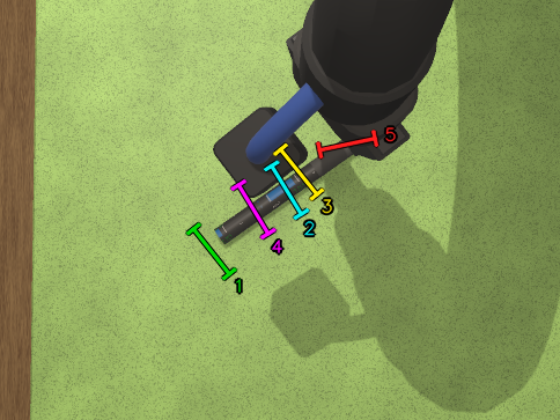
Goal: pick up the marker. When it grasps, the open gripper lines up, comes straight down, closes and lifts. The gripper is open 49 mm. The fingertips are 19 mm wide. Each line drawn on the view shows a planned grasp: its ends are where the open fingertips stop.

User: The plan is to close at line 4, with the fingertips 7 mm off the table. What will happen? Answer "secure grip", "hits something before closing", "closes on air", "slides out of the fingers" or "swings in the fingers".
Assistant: secure grip
